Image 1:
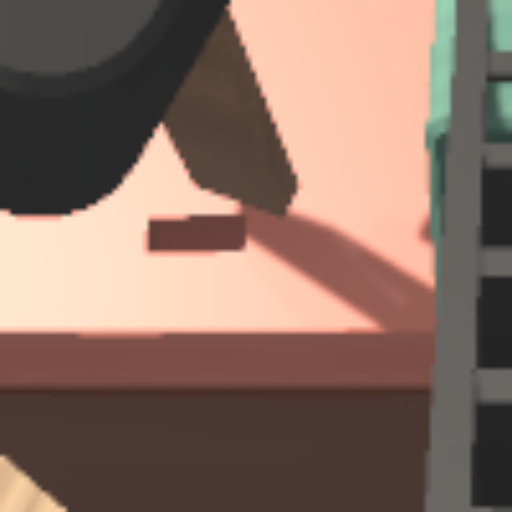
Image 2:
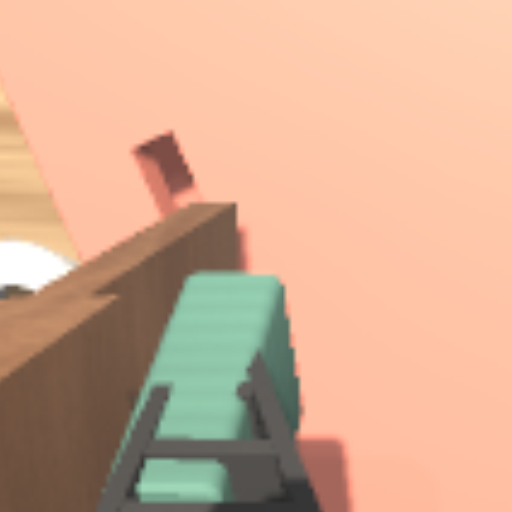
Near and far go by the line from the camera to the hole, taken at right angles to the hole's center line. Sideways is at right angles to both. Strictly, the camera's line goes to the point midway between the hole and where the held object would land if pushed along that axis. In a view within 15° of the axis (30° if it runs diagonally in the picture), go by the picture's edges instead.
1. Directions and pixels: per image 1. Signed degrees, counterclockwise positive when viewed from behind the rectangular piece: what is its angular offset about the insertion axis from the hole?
-22
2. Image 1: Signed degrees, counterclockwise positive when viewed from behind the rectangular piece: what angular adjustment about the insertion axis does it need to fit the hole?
+22
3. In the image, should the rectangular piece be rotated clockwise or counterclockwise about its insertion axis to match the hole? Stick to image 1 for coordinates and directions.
counterclockwise
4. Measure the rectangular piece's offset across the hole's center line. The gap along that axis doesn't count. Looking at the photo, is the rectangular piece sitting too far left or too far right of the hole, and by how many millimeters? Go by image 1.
Too far right, 10.6 mm
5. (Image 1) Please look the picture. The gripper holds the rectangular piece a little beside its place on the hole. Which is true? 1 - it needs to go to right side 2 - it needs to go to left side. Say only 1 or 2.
2
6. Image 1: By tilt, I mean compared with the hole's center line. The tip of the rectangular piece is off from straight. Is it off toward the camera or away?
toward
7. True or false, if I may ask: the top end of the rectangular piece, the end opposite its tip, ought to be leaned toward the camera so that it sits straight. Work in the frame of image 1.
True
